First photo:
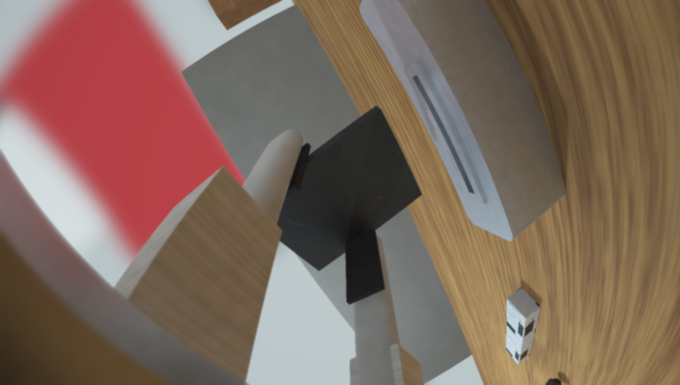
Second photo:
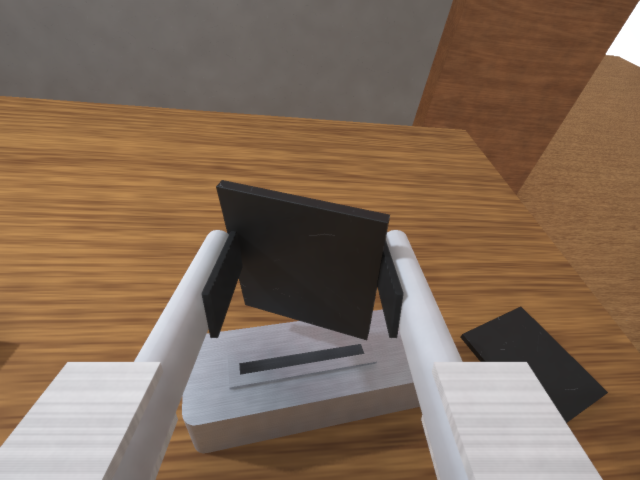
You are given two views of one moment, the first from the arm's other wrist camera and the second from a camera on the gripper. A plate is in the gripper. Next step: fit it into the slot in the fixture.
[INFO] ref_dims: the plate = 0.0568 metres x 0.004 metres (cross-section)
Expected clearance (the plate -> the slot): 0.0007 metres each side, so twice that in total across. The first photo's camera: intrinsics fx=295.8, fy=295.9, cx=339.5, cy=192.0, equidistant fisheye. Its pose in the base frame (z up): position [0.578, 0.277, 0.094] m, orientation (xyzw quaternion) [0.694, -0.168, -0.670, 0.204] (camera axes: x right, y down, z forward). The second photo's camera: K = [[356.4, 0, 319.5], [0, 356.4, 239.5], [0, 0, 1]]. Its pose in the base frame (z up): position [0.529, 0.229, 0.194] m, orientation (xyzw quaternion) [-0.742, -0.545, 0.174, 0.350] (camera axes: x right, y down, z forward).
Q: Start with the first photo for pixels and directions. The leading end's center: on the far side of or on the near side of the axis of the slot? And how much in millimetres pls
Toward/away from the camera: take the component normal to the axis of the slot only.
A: far side, 9 mm
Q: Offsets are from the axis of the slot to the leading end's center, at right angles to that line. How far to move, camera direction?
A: 9 mm toward the camera.
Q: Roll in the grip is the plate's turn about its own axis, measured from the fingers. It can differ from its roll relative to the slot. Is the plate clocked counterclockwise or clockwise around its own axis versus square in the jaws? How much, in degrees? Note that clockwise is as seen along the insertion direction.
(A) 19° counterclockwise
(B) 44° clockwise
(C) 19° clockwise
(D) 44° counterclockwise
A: C
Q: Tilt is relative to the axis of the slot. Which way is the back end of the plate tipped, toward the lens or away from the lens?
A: Away from the lens
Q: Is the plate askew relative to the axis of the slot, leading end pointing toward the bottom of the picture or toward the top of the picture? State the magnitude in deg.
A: up, 6°
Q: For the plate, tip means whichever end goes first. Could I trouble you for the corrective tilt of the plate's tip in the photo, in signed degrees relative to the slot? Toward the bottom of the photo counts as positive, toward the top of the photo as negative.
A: +6°
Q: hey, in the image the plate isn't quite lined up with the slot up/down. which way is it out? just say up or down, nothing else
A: up
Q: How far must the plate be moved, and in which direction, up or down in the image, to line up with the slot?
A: 2 mm down
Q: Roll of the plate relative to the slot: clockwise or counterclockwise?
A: clockwise
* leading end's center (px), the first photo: (402, 155)
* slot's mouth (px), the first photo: (445, 136)
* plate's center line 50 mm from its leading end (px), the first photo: (313, 222)
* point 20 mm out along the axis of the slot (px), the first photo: (408, 158)
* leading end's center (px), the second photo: (305, 318)
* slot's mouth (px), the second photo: (303, 358)
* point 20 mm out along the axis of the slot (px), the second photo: (308, 335)
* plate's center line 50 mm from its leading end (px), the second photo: (300, 236)
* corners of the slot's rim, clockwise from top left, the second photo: (239, 363), (361, 343), (364, 353), (240, 374)
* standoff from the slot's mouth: 19 mm
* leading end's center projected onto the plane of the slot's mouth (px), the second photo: (301, 340)
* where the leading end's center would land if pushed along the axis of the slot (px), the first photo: (436, 135)
